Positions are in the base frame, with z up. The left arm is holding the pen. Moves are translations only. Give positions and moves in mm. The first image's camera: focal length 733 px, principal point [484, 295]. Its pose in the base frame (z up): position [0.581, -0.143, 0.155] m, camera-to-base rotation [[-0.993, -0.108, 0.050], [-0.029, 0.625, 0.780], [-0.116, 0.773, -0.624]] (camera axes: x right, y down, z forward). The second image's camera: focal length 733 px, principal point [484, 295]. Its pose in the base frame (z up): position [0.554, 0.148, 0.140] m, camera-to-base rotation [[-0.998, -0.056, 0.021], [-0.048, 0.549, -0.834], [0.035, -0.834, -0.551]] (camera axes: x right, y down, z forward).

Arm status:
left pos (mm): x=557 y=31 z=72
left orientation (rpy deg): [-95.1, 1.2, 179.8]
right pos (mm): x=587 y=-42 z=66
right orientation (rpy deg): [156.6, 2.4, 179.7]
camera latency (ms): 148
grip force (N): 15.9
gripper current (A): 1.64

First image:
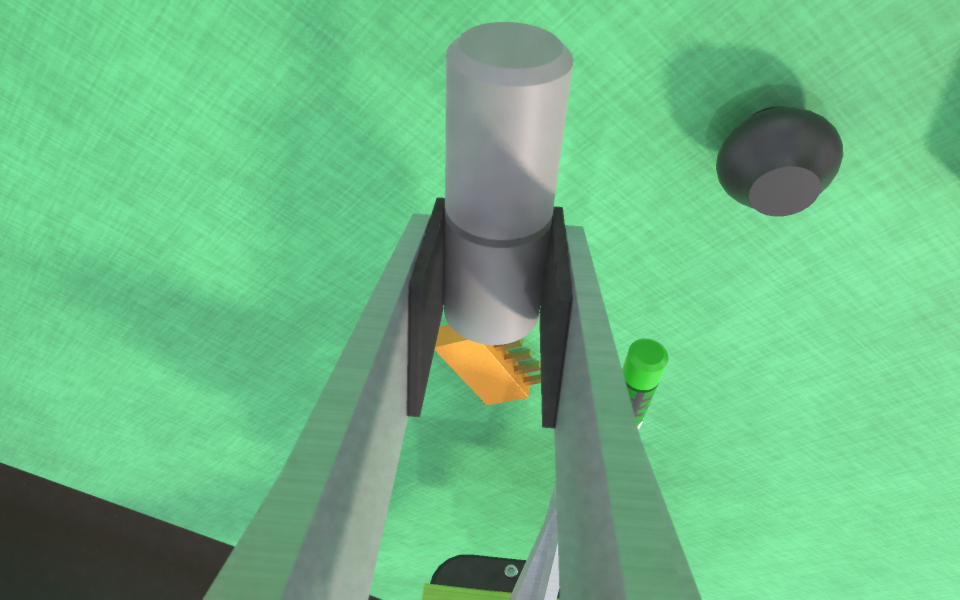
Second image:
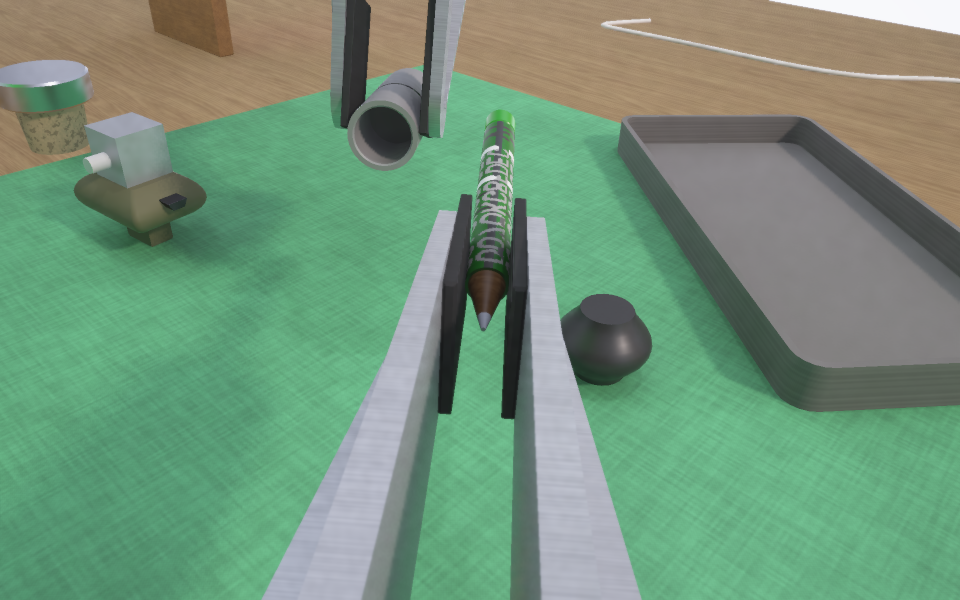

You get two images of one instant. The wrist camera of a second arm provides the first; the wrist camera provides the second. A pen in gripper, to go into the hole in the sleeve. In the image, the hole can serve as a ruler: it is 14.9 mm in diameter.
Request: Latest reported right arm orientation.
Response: [156.6, 2.4, 179.7]

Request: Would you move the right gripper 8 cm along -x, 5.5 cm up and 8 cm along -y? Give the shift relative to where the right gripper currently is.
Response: x=-80 y=-80 z=55
